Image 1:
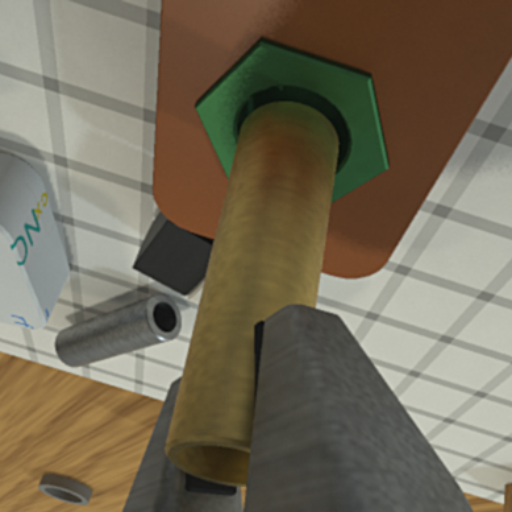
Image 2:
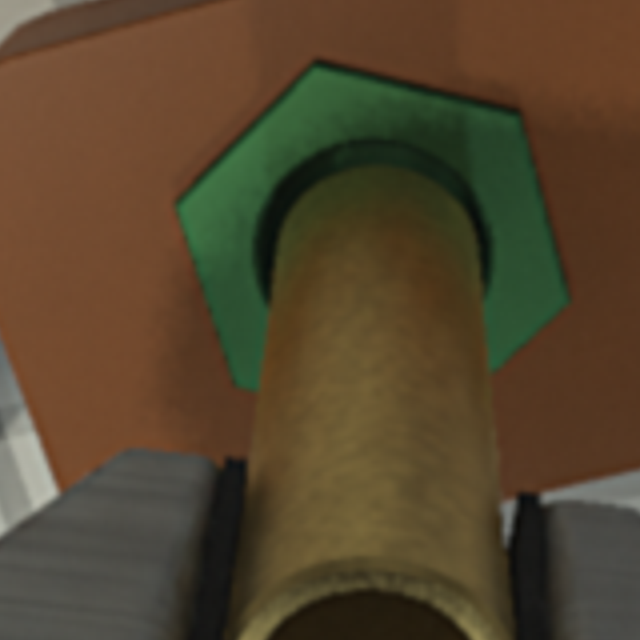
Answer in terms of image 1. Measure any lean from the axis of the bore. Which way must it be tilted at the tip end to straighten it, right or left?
right
